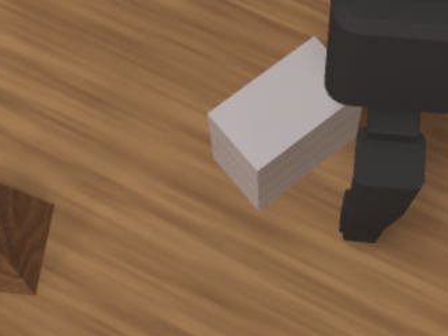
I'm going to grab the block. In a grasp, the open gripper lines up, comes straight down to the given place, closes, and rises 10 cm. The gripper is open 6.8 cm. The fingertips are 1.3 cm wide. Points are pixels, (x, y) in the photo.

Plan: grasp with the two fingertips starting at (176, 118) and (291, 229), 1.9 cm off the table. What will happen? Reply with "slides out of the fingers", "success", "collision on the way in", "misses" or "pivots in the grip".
success
